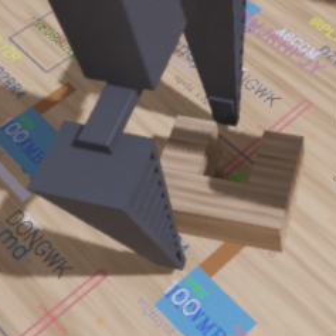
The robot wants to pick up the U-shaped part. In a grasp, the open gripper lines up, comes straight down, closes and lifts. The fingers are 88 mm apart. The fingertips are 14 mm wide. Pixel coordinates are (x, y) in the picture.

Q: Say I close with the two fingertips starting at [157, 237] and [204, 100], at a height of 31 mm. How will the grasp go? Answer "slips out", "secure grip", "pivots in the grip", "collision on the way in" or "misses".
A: misses
